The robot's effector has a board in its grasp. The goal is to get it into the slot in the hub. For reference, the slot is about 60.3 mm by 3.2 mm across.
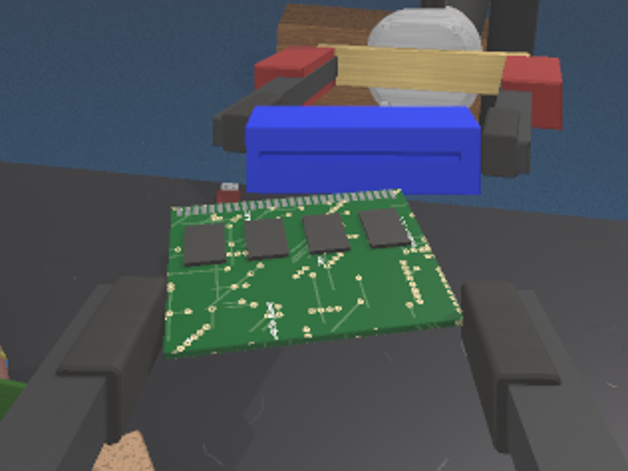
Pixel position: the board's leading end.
(288, 200)
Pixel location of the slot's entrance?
(359, 156)
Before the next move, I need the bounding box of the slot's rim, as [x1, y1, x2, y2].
[259, 150, 460, 162]
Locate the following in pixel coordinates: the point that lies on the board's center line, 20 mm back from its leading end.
(299, 248)
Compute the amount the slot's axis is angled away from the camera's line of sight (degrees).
18.2
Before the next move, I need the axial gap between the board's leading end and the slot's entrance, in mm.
32.8
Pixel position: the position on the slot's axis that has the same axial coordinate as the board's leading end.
(362, 198)
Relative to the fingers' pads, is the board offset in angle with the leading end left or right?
left
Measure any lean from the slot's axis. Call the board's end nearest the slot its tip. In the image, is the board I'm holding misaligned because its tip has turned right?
No
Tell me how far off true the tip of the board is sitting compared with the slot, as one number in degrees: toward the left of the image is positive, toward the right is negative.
11.7°
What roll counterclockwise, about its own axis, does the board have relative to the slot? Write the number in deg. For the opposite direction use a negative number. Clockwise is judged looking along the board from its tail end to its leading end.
0.0
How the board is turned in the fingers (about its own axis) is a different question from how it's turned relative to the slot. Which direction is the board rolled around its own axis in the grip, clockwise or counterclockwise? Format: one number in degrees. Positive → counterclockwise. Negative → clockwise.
-1.1
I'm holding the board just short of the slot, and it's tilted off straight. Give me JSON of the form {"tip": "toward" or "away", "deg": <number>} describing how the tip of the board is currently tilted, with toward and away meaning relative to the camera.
{"tip": "toward", "deg": 10.3}
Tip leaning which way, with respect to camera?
Toward the camera.
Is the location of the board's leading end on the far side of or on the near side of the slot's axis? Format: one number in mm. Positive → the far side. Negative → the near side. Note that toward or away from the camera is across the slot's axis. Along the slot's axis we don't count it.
1.9
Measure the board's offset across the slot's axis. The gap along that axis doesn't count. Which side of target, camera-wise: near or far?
Far.
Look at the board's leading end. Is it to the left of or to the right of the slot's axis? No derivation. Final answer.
left
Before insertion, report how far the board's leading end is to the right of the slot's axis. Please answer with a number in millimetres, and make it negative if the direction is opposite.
-18.8
